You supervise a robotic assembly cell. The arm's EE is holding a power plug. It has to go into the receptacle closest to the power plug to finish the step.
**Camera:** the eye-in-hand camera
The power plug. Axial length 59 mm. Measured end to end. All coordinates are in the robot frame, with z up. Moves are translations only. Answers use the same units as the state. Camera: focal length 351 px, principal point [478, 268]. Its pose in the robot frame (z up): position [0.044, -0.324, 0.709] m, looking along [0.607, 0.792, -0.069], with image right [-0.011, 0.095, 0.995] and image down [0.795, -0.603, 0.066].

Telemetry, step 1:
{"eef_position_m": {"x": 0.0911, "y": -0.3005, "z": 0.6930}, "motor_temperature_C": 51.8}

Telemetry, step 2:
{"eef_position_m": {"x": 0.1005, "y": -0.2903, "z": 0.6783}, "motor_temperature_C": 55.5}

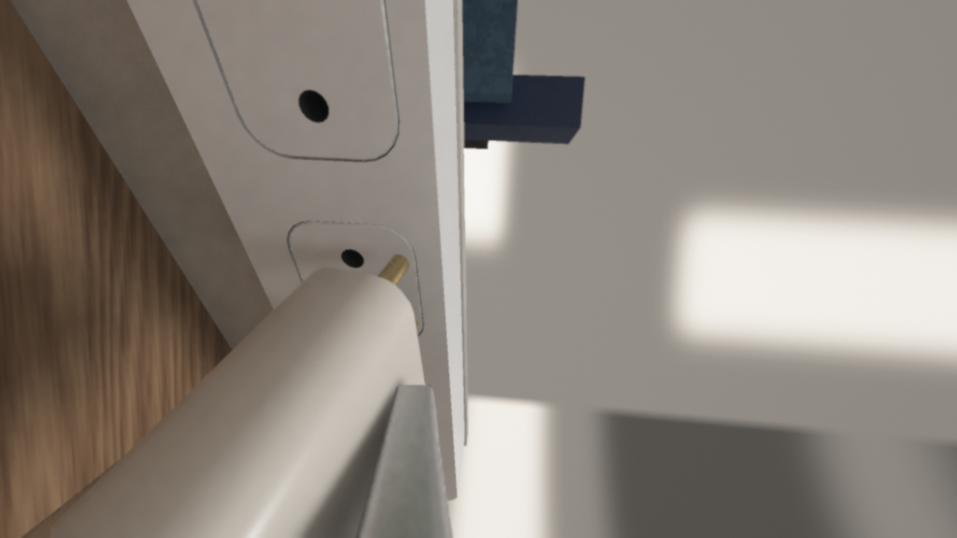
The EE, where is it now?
{"x": 0.1005, "y": -0.2903, "z": 0.6783}
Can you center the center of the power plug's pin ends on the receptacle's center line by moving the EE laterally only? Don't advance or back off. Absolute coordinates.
{"x": 0.1028, "y": -0.2903, "z": 0.6652}
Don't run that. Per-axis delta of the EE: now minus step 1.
{"x": 0.0094, "y": 0.0102, "z": -0.0147}
